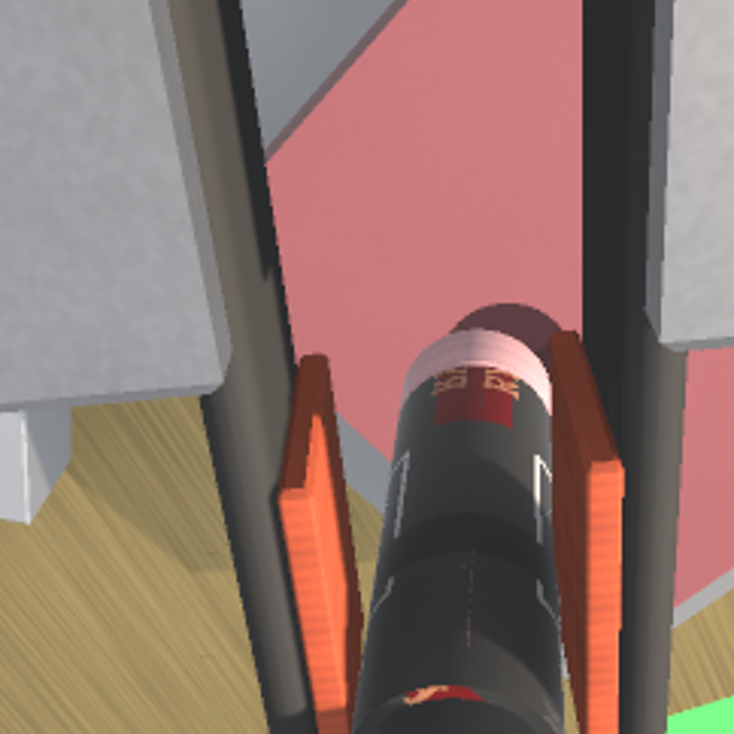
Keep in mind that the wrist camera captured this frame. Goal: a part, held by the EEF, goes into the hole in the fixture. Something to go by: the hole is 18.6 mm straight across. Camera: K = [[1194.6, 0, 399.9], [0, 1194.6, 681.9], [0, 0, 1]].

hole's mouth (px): (506, 370)
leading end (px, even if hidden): (476, 395)
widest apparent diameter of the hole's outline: 137 px
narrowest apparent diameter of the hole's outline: 128 px
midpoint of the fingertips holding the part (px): (464, 687)
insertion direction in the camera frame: [0.08, -0.61, 0.79]
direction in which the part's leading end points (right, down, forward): [0.07, -0.67, 0.74]
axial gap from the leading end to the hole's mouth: 35.6 mm
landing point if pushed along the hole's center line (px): (483, 279)
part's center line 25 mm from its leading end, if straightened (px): (469, 512)
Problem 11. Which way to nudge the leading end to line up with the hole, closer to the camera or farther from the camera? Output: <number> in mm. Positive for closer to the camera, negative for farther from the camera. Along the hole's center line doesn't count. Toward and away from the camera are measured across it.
-12.4
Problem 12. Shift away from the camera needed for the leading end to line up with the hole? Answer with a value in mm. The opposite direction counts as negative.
12.4
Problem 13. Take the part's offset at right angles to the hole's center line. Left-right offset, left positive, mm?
3.4 mm
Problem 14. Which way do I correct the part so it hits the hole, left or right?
right
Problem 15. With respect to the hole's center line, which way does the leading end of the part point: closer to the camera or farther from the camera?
closer
